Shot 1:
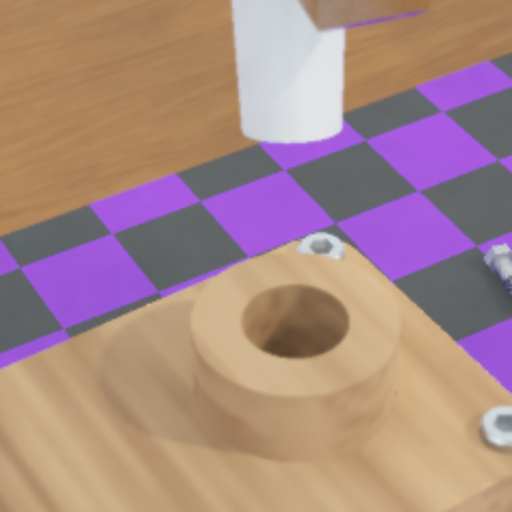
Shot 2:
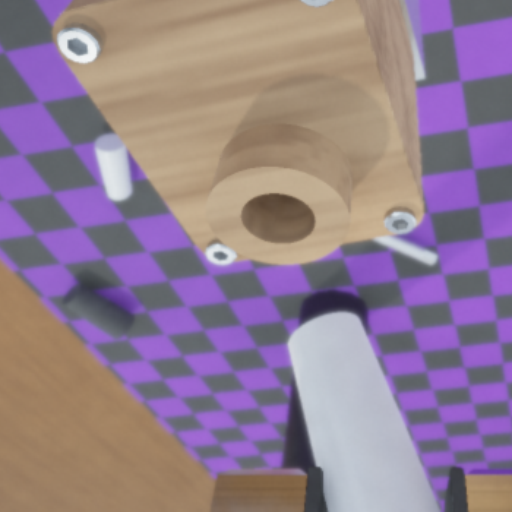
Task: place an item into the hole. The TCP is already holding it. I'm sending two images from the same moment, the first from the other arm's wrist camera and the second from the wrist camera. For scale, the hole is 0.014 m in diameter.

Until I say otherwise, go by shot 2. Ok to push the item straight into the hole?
Not yet. Tilt the item's tail end 21 degrees left, pivoting on its tip. Shift the item 10.6 mm left and 1.2 mm toward the camera. Then push it straight in.
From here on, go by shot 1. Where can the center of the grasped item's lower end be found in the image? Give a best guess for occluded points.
(291, 128)
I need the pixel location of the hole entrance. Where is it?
(295, 320)
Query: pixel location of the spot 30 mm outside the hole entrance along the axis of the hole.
(297, 133)
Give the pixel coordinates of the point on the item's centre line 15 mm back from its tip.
(288, 9)
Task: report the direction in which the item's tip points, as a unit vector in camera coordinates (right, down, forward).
[0.04, 0.94, 0.34]
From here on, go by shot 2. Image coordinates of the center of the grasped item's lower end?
(324, 334)
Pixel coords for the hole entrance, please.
(278, 219)
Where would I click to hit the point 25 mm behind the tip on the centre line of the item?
(376, 490)
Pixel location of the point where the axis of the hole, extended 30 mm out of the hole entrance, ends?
(252, 365)
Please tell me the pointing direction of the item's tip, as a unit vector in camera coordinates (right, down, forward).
[-0.35, -0.69, 0.63]
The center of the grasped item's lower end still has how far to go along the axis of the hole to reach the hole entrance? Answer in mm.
22.7 mm
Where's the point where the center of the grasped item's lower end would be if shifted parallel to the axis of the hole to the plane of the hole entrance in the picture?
(333, 230)
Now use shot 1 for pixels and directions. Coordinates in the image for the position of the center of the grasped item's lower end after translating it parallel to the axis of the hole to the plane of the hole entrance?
(291, 265)
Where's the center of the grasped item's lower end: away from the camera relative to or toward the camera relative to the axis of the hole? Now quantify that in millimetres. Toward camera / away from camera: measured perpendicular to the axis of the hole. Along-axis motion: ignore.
Away, 10.6 mm
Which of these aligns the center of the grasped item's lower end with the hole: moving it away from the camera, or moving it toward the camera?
Toward
